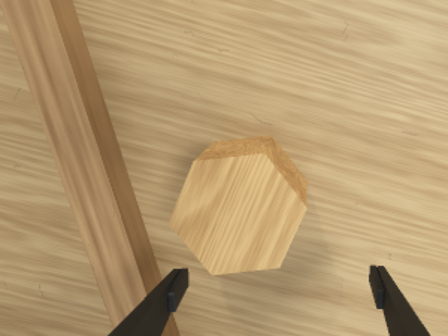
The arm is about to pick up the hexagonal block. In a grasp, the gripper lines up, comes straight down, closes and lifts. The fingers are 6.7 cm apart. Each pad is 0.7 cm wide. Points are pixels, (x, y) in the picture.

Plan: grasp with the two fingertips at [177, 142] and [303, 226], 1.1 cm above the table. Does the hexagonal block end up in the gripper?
Yes.
